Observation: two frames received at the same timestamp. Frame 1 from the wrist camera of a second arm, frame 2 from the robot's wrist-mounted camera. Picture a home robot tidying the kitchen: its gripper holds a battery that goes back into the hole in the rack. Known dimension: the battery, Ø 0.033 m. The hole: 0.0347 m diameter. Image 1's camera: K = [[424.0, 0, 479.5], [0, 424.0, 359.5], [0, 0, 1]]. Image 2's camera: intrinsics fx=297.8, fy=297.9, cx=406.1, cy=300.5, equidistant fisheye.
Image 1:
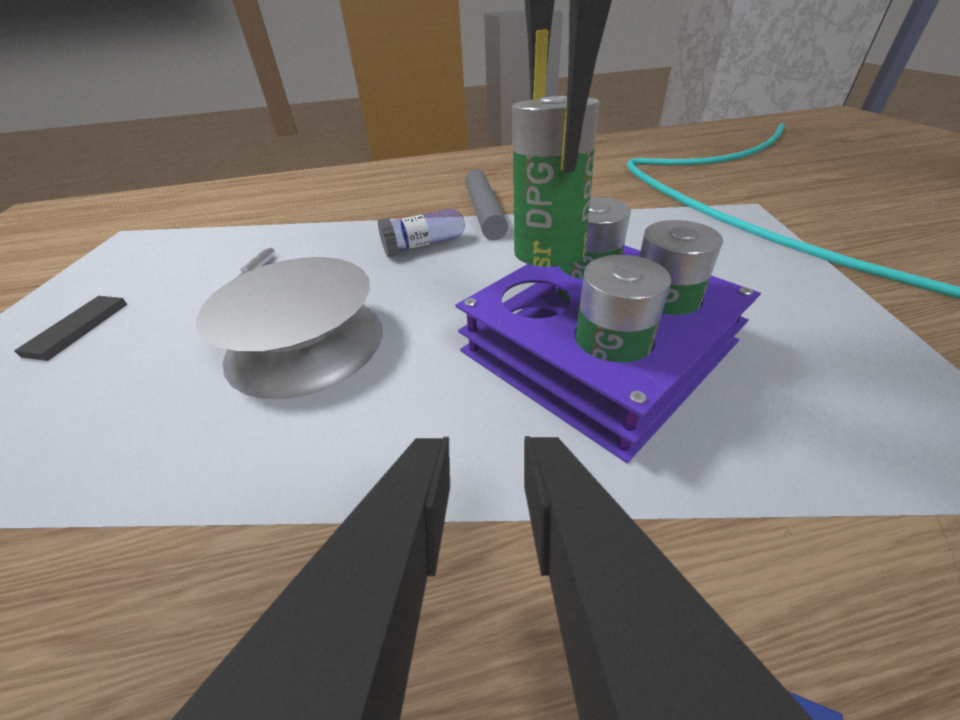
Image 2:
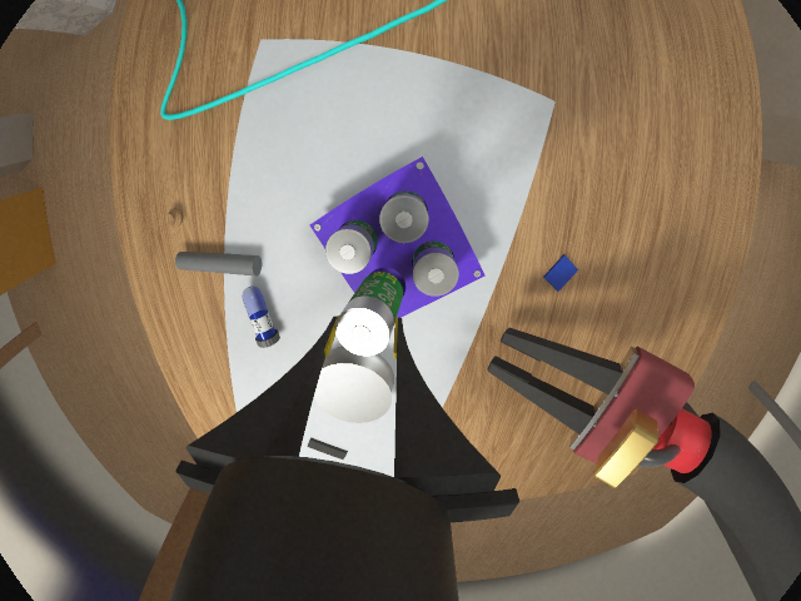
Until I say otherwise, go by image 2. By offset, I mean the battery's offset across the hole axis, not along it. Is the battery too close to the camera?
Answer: Yes.

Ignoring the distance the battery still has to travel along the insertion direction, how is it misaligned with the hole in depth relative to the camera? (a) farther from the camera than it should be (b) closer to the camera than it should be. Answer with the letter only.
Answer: b

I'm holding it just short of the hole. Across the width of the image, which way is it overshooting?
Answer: To the left.

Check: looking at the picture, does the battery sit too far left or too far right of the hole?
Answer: Too far left
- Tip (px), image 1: [549, 252]
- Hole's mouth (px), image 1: [536, 298]
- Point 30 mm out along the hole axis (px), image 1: [538, 243]
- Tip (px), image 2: [381, 292]
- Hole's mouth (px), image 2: [385, 287]
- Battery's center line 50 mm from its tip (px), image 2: [366, 324]
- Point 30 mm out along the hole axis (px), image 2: [381, 302]
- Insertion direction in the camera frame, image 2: [0.03, -0.42, 0.91]
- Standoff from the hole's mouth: 0.0240 m
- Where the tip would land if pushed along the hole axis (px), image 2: [384, 280]
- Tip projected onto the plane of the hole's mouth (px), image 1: [546, 295]
